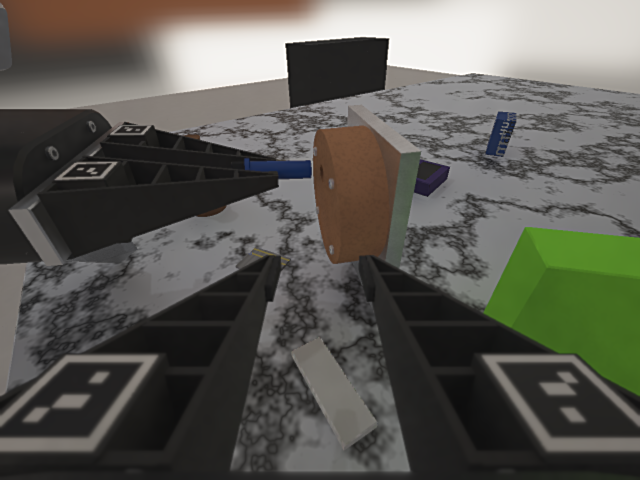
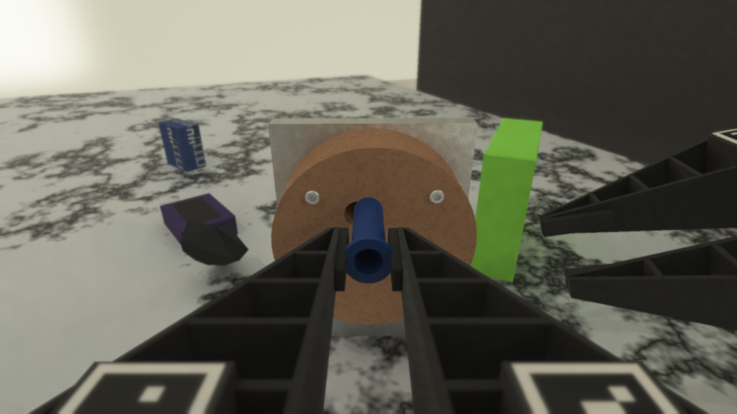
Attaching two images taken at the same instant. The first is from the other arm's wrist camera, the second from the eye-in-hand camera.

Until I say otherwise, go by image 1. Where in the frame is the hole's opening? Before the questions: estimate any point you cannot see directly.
[321, 173]
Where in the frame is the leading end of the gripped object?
[310, 169]
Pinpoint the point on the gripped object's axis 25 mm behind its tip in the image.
[260, 170]
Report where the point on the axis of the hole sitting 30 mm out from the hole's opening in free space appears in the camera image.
[265, 179]
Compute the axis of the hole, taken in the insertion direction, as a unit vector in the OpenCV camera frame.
[0.98, -0.14, 0.14]
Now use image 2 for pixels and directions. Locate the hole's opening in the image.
[358, 214]
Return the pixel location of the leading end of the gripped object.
[368, 210]
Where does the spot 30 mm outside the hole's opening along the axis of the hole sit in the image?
[357, 264]
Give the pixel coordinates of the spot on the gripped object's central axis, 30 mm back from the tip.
[368, 257]
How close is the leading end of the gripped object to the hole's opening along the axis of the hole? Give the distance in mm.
7 mm
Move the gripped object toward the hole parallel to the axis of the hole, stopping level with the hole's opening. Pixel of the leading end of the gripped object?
[368, 202]
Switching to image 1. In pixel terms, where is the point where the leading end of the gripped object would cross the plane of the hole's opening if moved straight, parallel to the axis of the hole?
[323, 168]
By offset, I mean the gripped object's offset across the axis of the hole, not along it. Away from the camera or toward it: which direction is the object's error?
Toward the camera.
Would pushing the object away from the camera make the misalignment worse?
No
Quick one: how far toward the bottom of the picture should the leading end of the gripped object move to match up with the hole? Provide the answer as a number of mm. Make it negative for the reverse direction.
3
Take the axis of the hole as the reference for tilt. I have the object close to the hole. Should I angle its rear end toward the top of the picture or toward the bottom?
Bottom
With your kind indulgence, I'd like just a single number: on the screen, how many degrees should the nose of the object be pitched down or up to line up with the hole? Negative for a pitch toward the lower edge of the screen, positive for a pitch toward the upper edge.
+4.1°
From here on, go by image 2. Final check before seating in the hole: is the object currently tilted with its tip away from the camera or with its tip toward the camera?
It is tilted with its tip 4.1° away from the camera.
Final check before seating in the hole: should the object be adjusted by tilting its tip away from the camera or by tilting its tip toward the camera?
It should be adjusted by tilting its tip 4.1° toward the camera.
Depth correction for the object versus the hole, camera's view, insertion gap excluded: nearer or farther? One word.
farther
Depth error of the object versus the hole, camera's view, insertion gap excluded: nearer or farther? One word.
nearer
